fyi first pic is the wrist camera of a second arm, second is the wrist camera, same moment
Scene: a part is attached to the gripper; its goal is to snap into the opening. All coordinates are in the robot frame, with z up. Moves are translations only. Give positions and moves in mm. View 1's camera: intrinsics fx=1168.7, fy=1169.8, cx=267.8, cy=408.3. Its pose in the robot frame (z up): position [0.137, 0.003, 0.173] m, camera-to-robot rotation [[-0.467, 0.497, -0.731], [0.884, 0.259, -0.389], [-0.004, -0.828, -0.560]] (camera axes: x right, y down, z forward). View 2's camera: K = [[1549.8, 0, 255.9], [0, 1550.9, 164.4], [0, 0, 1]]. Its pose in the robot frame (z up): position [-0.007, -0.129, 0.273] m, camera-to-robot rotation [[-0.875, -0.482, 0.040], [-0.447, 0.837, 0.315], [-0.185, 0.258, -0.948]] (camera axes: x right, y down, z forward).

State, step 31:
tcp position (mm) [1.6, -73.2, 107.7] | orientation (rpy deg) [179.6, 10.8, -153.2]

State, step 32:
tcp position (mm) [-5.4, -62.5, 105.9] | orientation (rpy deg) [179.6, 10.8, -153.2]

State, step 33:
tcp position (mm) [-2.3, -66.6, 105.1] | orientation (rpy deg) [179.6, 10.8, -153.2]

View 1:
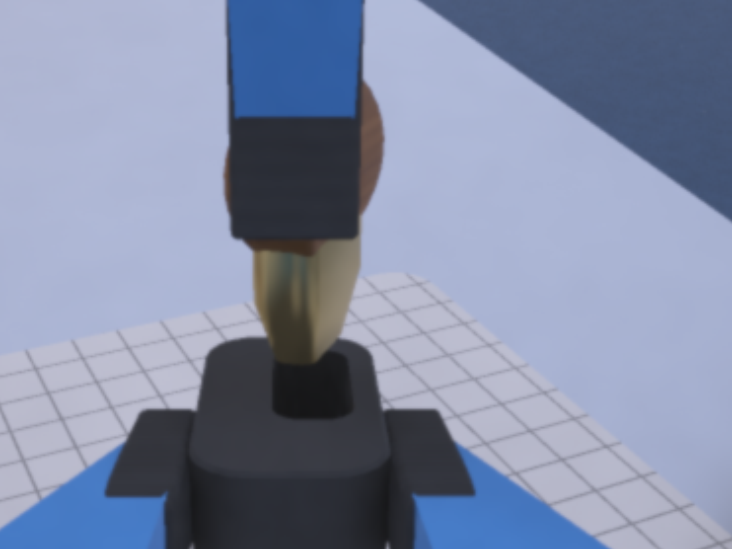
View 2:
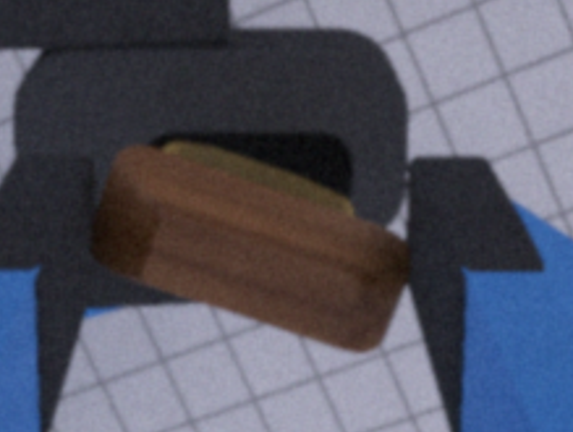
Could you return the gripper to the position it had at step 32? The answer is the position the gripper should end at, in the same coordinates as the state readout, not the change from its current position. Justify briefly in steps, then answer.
Now at [-2.3, -66.6, 105.1]
Move by [-3.1, 4.1, 0.8]
x: -2.3 - 3.1 = -5.4
y: -66.6 + 4.1 = -62.5
z: 105.1 + 0.8 = 105.9
Answer: [-5.4, -62.5, 105.9]

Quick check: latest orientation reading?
[179.6, 10.8, -153.2]
